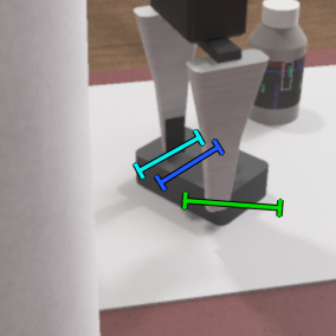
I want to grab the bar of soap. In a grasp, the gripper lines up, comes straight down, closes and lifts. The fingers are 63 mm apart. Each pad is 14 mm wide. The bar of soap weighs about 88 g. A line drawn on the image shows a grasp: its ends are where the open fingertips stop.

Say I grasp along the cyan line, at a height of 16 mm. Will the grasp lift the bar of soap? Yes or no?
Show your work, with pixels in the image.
Open fingertips: [139, 170] and [199, 137]
Way in: clear.
The fingers overlap it by 8 mm from their tips.
Width at the pads: 53 mm
Once gripped, the pads press on it head-on.
Weight: about 88 g
Center of mass: [200, 173], 29 mm horizontally from the middle of where it's gripped
The pads can hold that.
Answer: Yes
